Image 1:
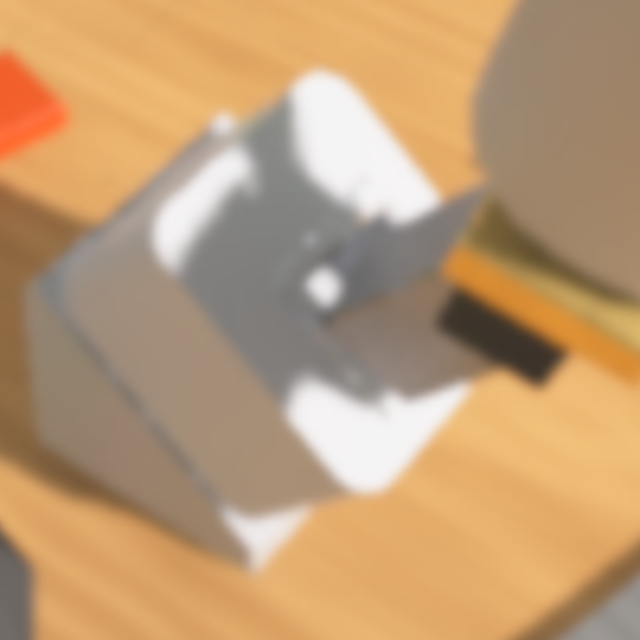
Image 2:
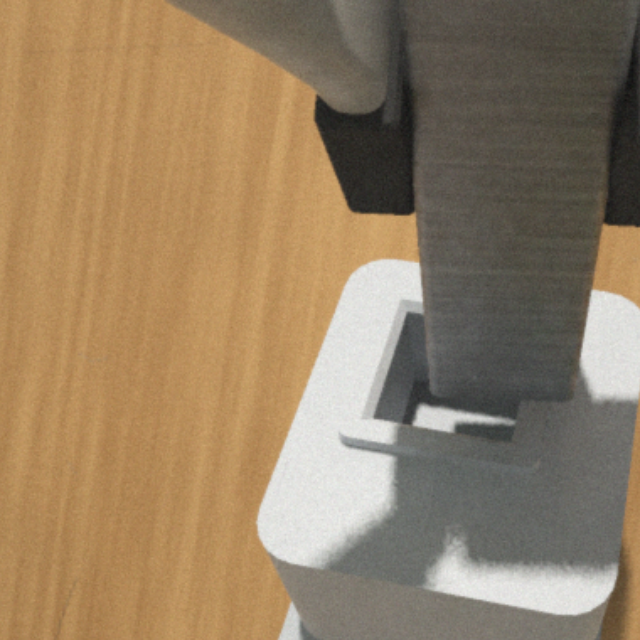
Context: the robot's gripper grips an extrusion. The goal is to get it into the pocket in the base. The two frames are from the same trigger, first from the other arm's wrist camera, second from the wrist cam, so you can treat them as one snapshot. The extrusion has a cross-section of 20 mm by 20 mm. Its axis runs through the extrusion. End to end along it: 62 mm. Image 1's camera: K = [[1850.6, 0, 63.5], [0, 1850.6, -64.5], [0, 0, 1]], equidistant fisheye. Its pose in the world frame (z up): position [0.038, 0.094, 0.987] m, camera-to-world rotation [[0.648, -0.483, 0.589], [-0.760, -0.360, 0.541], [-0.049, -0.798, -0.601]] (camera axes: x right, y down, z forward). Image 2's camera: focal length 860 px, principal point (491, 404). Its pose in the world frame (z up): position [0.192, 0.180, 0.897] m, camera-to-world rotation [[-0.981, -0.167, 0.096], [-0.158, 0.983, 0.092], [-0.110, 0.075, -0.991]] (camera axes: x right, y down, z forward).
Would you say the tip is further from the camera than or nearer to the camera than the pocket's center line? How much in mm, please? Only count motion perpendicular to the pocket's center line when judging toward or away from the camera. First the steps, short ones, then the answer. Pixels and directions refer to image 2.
Image 2: tip at (504, 341), pocket at (456, 368)
Image 1: tip at (394, 318), pocket at (388, 292)
Let g be the gap along the axis, d the offset away from image 2's camera, and s the offset to the right in image 2
s ≈ 7.0 mm
In image 2 it looks 3.6 mm out along the axis: 0.59 g + 0.81 d - 0.04 s = 3.6
In image 1 it looks 4.0 mm across the axis (down is positive): 0.86 d + 0.51 s = 4.0
Solving: g = 5.9 mm, d = 0.5 mm
Answer: 0.5 mm further
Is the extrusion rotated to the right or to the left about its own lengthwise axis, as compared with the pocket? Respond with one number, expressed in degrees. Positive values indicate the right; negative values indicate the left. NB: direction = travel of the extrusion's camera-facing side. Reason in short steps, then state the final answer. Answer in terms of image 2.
Across its tip, its midline runs from (434, 338) to (573, 344)
Matched to the pocket, that would run from (436, 330) to (573, 353)
So it's rolled about 9° to the right
Answer: 9
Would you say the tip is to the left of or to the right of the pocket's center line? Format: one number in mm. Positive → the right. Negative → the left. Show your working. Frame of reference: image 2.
Tip at (504, 341), pocket at (456, 368)
Gap along the axis ≈ 5.9 mm
Pushed straight in, it lands at (503, 366)
Its miss has a component of 46.7 px to the right
Scale that way ≈ 6.72 px/mm
Offset = 46.7 / 6.72 = 6.9 mm
Answer: 6.9
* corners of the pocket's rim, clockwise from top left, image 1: (384, 205), (461, 302), (392, 381), (311, 281)
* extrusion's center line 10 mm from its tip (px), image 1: (432, 302)
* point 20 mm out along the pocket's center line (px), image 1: (465, 258)
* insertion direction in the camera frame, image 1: [-0.43, 0.40, 0.81]
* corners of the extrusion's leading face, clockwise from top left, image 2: (439, 286), (573, 291), (574, 402), (428, 396)
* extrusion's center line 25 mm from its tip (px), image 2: (509, 213)
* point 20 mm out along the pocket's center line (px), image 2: (453, 278)
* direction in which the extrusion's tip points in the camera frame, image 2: [-0.01, 0.55, 0.83]
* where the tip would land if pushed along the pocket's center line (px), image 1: (372, 327)
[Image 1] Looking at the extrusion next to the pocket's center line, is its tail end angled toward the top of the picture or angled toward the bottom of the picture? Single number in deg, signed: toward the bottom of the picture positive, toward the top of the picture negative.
0
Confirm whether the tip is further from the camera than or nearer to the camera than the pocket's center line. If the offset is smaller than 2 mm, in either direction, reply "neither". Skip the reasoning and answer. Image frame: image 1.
nearer
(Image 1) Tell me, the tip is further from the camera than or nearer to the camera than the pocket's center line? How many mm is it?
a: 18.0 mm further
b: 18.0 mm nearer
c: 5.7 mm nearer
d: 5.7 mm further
c
